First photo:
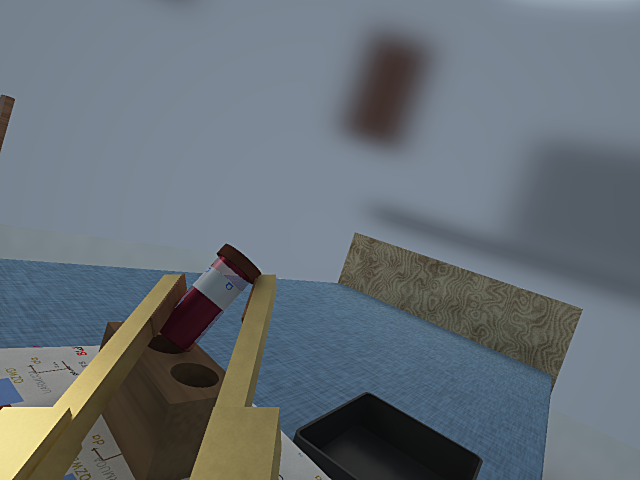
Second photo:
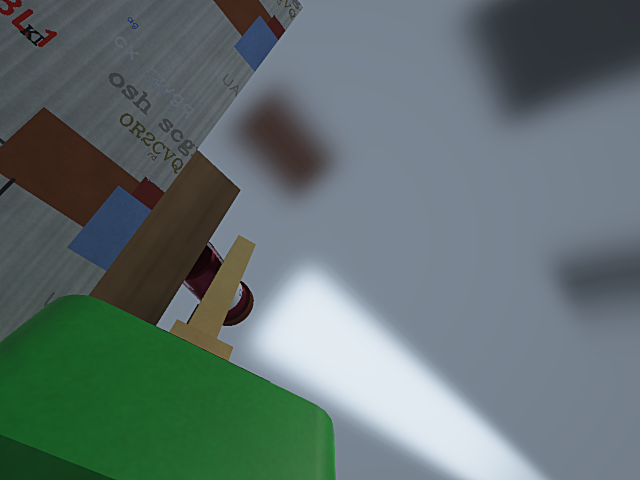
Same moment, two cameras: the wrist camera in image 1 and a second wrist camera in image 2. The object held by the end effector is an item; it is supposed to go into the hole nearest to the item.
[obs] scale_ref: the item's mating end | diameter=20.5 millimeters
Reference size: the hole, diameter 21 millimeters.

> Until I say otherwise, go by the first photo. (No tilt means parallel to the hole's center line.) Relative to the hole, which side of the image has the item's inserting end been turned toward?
Left

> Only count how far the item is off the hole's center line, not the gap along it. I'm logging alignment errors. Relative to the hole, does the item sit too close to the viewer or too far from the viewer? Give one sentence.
It sits too close to the viewer.

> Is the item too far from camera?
No

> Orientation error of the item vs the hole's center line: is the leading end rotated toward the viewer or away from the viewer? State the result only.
toward

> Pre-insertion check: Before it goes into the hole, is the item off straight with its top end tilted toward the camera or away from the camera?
Its top end is tilted 17° away from the camera.
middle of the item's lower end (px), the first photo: [171, 339]
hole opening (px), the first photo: [166, 343]
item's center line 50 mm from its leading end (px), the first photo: [242, 261]
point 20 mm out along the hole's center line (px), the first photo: [178, 305]
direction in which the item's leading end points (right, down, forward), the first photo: [-0.60, 0.73, -0.33]
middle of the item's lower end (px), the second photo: [191, 257]
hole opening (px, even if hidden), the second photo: [188, 240]
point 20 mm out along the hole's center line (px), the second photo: [221, 265]
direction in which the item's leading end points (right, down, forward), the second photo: [-0.15, -0.54, -0.83]
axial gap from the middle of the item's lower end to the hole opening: 4.8 mm
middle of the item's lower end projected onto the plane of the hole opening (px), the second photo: [182, 251]
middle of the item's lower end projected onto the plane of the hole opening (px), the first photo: [168, 349]

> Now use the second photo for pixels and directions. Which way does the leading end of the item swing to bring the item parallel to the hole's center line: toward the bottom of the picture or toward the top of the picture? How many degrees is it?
down, 9°

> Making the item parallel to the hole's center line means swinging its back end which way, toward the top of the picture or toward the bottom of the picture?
up

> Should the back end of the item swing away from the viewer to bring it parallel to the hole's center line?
no
